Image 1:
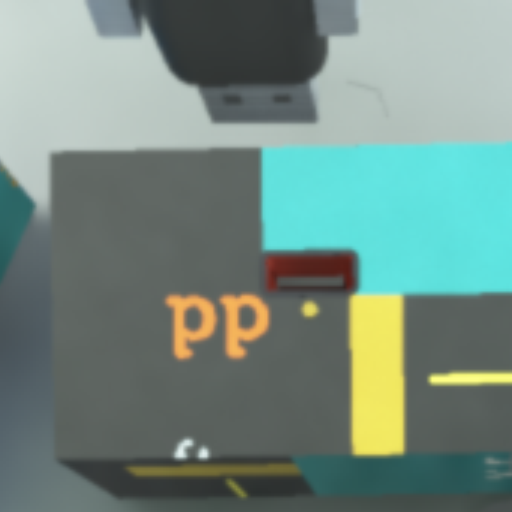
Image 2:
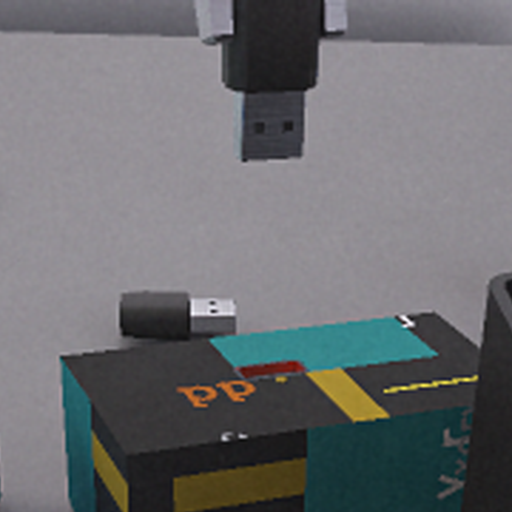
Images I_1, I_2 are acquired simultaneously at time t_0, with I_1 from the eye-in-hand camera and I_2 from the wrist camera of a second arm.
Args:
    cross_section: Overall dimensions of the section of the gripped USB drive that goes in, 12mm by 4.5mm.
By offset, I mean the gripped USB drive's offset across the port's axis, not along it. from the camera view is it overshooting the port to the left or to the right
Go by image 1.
to the right
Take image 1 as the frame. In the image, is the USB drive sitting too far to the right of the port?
Yes
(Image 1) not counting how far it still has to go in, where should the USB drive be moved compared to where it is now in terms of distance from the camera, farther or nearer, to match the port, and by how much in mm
nearer, 5 mm
